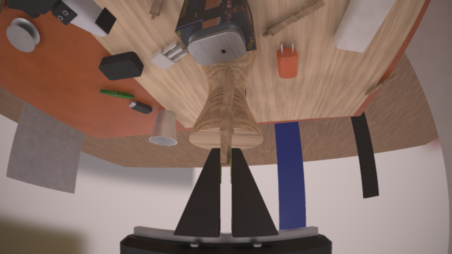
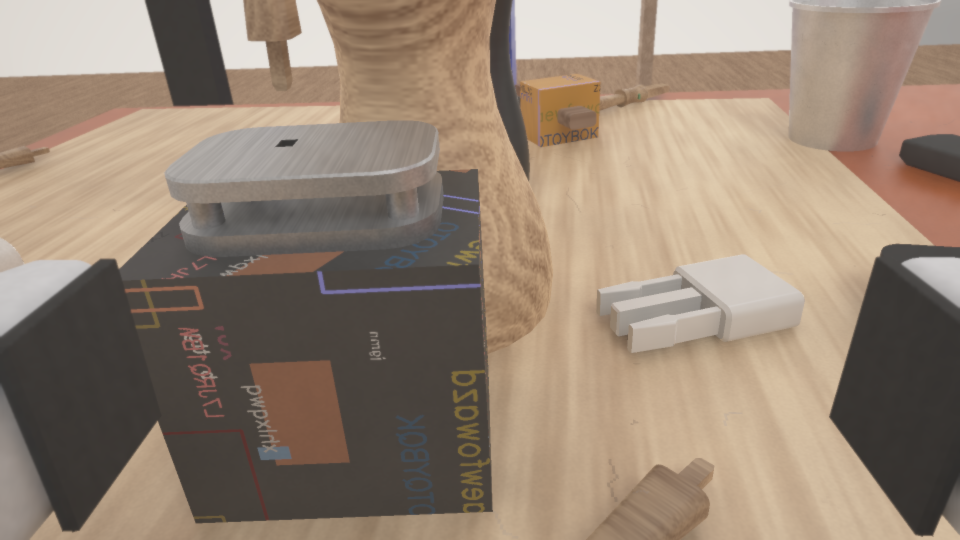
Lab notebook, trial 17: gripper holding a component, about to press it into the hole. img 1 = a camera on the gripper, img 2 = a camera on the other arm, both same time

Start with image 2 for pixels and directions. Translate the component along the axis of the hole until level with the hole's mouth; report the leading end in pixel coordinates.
(291,128)
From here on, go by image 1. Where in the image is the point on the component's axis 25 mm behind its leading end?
(228,91)
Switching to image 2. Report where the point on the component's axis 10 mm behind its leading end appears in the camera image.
(274,30)
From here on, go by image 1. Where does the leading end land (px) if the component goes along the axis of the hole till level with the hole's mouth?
(229,58)
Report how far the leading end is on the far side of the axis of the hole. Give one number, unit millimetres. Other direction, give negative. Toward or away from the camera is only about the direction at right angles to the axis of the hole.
8.4
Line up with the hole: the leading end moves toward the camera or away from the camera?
Toward
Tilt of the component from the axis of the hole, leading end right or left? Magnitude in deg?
2° right
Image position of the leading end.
(229,65)
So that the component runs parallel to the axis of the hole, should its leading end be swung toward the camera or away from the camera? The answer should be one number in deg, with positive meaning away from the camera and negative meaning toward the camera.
1
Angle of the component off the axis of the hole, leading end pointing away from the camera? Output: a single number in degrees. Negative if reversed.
-1
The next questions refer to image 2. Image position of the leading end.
(283,89)
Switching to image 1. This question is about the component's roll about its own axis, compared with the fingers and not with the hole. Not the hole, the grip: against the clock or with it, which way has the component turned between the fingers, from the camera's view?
against
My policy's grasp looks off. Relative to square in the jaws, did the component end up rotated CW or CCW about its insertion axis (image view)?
CCW
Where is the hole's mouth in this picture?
(223,51)
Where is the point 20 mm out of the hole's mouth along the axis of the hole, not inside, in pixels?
(223,71)
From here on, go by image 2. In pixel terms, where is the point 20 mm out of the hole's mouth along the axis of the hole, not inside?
(262,18)
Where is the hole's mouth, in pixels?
(286,143)
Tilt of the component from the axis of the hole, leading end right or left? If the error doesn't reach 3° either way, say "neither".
neither
